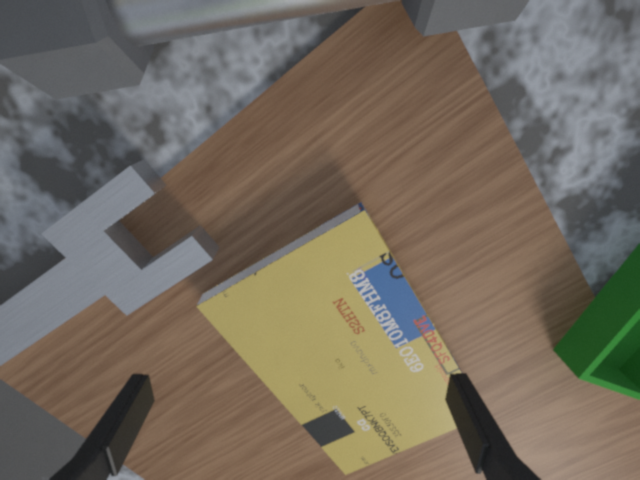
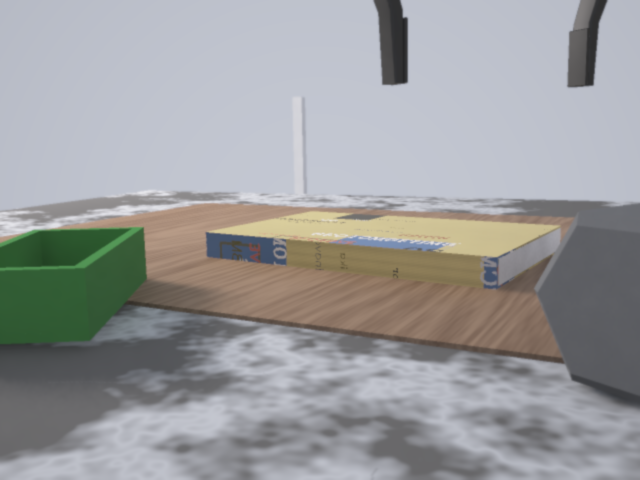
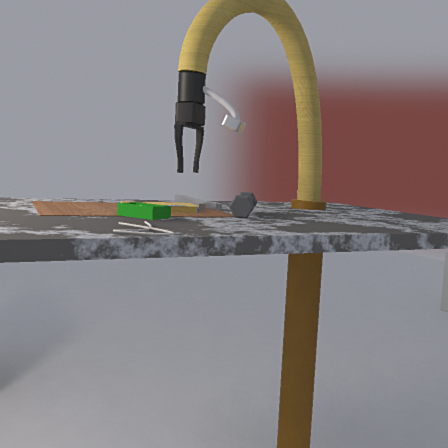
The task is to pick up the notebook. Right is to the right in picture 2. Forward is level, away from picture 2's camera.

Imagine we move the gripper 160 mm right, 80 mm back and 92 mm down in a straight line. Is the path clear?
No
